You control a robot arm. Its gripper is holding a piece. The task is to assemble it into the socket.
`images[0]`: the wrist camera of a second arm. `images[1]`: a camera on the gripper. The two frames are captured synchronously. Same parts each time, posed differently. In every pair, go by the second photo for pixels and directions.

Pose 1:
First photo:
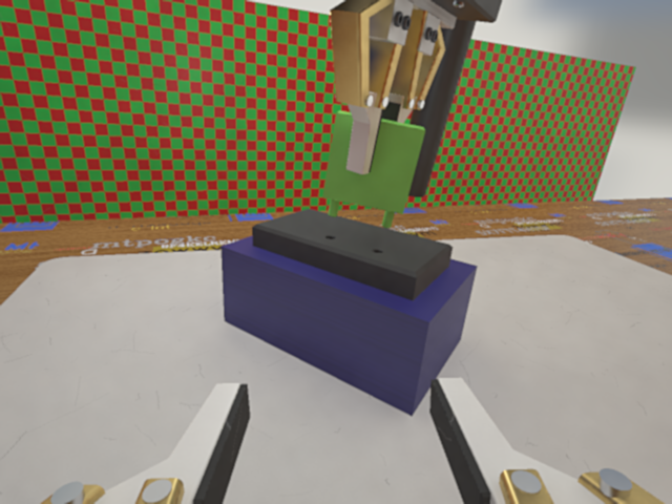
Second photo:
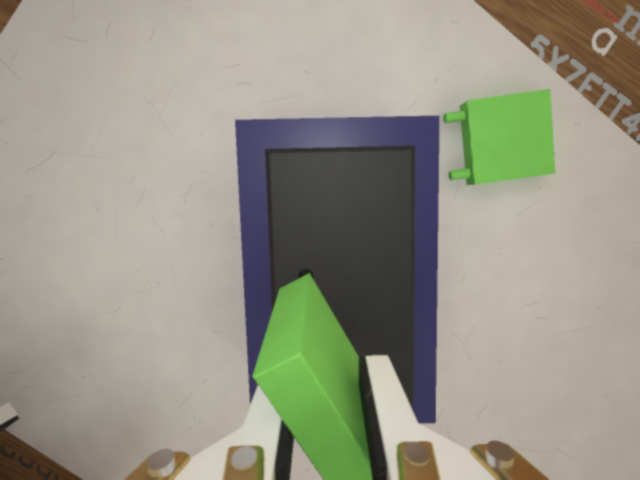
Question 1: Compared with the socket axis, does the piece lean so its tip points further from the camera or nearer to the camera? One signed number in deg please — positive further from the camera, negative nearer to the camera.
-7.5

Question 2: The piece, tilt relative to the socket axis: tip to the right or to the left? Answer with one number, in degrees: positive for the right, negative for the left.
0.5

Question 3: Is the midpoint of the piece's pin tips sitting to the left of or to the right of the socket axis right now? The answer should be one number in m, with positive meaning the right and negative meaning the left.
0.0080
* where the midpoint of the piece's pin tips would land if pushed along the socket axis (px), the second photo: [327, 310]

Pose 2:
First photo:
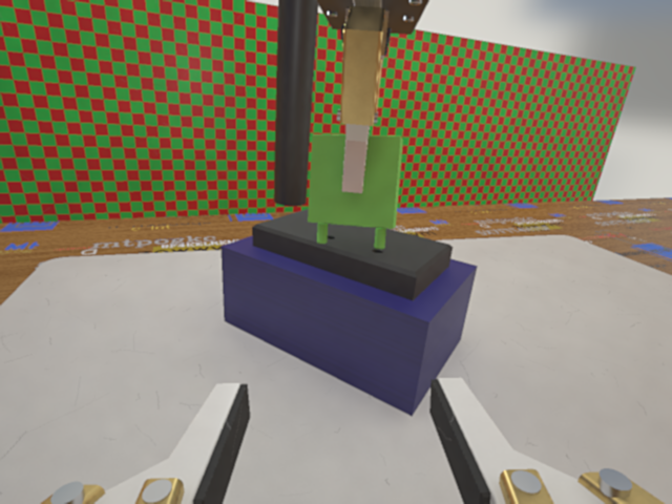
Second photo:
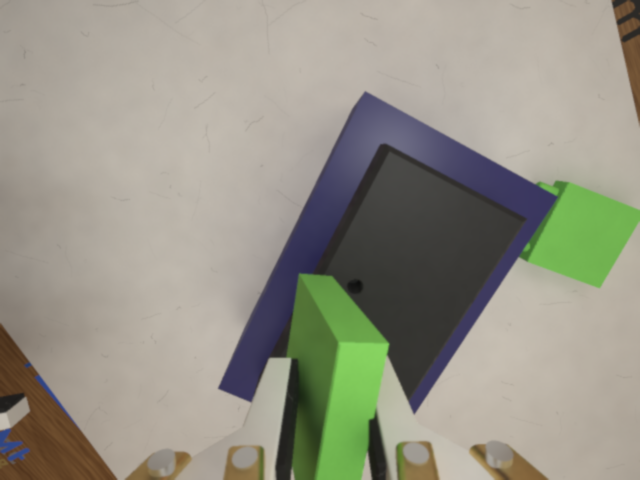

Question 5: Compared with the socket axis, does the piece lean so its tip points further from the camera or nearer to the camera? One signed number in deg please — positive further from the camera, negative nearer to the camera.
2.3

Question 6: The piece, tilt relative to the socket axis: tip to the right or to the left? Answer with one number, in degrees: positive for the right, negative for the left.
-13.7

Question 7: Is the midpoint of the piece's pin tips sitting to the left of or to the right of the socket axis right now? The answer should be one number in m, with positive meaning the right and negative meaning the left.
-0.0135
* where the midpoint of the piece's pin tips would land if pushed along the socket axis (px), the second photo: [299, 320]

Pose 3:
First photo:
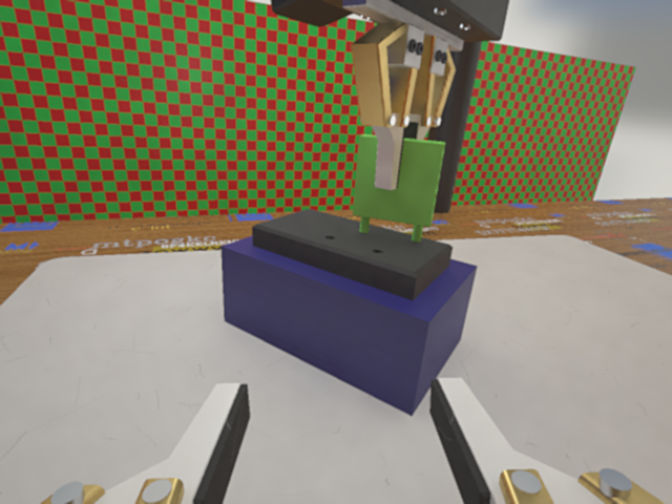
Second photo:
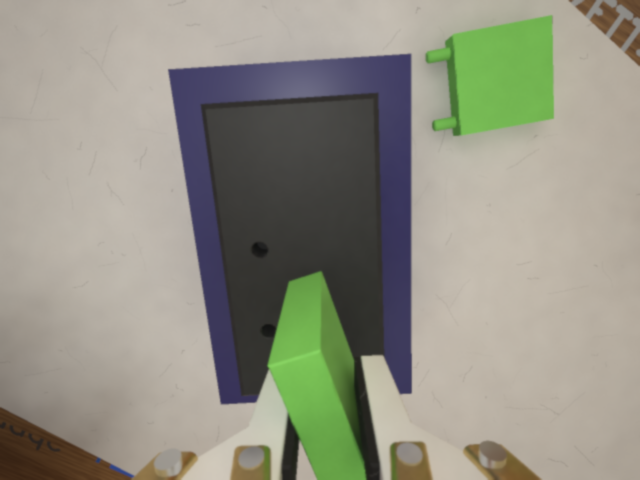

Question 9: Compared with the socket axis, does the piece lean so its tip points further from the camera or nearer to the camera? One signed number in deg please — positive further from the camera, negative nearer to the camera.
0.0

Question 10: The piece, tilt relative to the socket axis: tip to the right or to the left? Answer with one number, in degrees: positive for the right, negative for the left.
0.0

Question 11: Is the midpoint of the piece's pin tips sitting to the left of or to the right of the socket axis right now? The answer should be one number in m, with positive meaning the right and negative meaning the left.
0.0250
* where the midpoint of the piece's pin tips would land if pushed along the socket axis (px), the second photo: [327, 318]

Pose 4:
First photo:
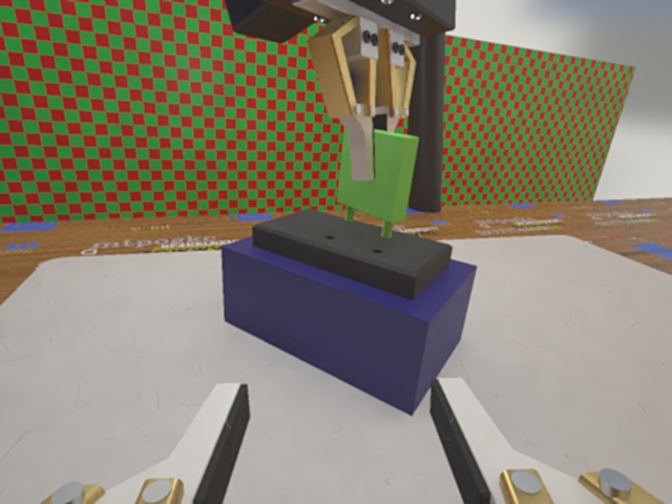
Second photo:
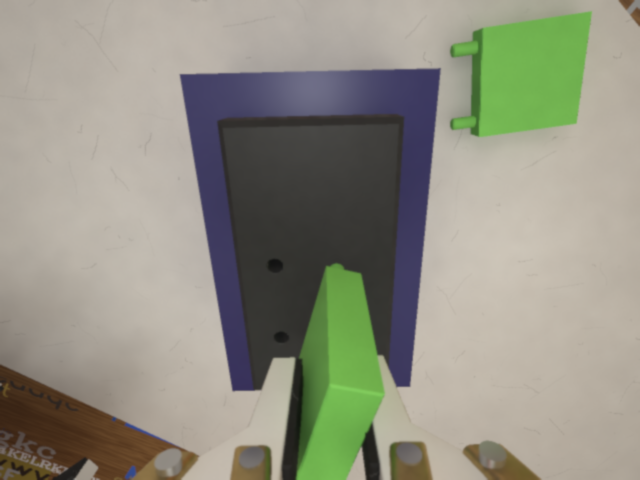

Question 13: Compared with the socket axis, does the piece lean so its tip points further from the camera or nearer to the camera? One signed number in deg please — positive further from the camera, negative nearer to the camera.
-1.7

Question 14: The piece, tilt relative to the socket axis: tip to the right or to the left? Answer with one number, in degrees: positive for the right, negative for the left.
-0.3

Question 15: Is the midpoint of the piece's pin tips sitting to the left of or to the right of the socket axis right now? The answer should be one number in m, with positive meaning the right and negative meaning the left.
0.0174
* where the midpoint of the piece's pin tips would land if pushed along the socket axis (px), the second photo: [324, 299]
